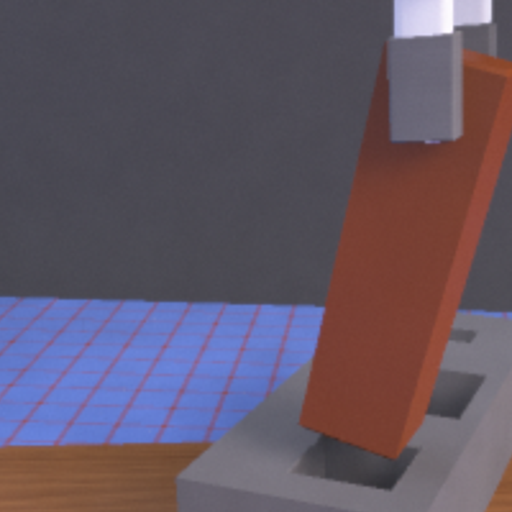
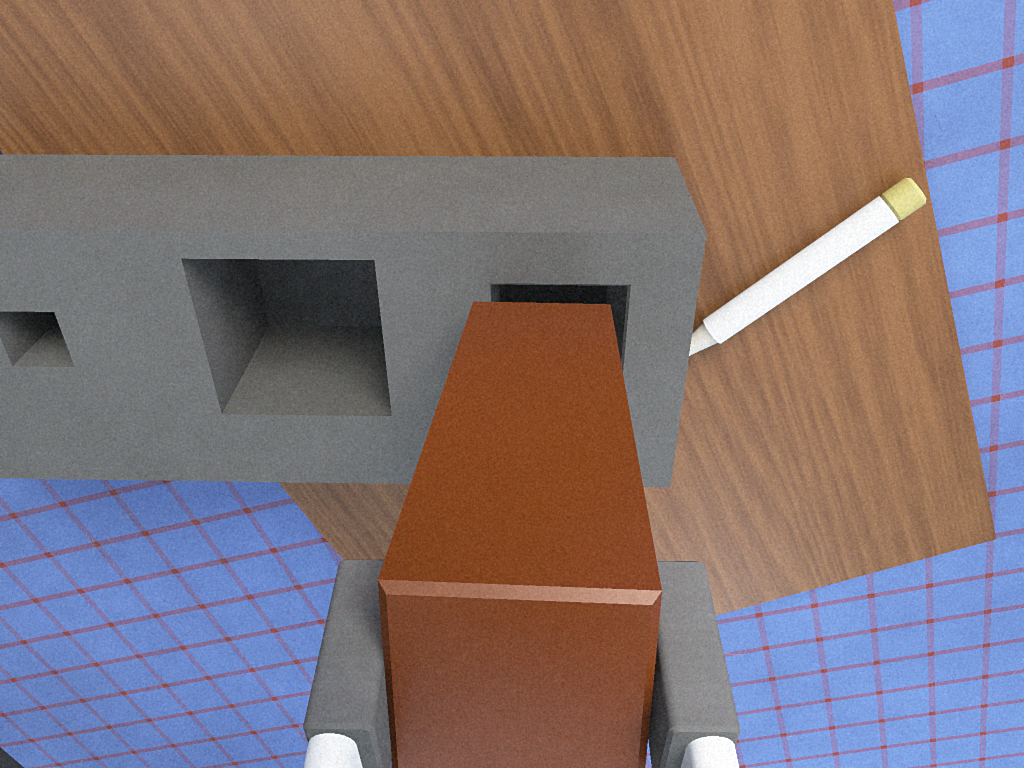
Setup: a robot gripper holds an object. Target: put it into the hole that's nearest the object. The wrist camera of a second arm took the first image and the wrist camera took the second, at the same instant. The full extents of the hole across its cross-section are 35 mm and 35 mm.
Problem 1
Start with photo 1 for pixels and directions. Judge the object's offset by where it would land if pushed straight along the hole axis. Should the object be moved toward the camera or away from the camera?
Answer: toward the camera
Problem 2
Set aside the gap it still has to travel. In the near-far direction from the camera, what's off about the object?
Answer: It's too far from the camera.
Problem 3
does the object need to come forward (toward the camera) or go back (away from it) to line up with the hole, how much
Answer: forward, 4.3 mm
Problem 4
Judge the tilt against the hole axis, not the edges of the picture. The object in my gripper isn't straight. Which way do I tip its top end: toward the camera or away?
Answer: Away from the camera.
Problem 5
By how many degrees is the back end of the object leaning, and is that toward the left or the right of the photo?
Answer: 12°, toward the right.
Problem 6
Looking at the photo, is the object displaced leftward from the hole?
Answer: No
